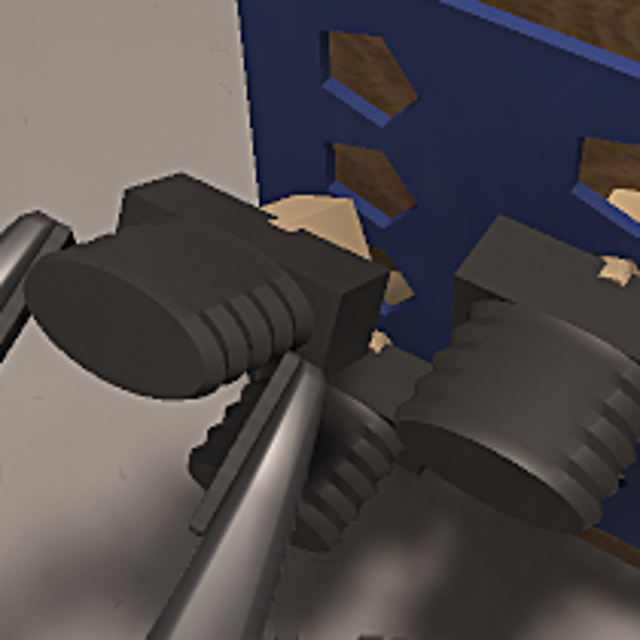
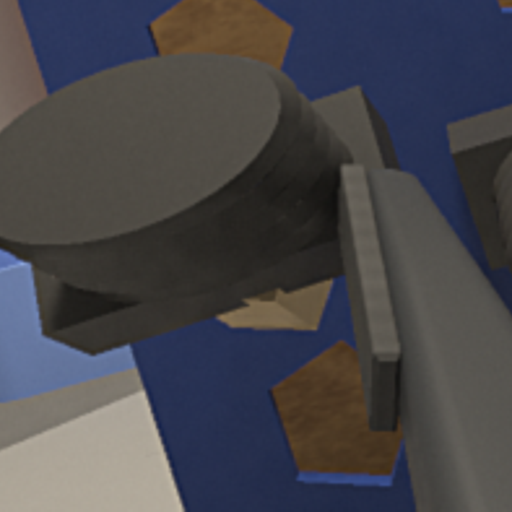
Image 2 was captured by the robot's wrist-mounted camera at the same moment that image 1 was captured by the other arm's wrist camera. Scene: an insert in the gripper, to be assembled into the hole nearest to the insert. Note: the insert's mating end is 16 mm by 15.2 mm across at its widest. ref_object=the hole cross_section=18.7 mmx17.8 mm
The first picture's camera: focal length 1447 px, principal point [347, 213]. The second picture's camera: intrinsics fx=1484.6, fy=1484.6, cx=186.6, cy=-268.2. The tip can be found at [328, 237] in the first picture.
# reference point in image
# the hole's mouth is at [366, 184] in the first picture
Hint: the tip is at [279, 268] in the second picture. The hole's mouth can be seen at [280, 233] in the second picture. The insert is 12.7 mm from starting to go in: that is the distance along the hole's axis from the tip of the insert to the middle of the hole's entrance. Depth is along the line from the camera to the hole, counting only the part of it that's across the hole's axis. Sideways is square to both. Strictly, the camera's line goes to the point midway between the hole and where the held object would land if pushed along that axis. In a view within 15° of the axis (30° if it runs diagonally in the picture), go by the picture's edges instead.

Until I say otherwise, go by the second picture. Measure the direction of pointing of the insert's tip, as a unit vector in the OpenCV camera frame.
[0.31, 0.49, 0.81]
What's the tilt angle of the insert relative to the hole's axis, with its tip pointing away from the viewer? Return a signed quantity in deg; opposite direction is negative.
26
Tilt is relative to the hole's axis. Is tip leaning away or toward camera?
away
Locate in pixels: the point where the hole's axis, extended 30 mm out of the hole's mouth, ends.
[259, 321]
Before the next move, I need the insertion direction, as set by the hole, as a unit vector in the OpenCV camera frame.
[0.14, 0.02, 0.99]
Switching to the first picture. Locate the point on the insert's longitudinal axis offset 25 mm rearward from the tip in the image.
[239, 275]
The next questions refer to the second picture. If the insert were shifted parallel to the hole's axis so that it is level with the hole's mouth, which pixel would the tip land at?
[286, 234]
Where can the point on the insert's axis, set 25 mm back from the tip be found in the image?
[217, 221]
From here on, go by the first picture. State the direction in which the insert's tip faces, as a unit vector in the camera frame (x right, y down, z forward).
[0.50, -0.20, 0.84]
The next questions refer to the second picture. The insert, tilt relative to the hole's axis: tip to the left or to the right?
Right
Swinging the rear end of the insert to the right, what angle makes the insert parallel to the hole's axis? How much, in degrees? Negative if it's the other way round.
17
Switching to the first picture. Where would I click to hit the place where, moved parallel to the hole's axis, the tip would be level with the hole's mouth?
[370, 187]
